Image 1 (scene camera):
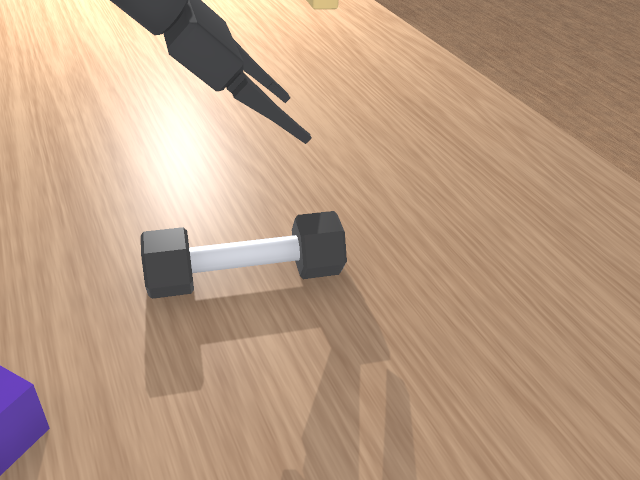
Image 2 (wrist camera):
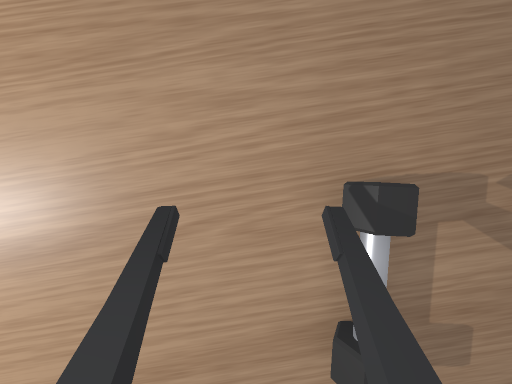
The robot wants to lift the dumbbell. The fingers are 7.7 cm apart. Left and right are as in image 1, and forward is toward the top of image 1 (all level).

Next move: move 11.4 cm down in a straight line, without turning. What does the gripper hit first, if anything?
The table
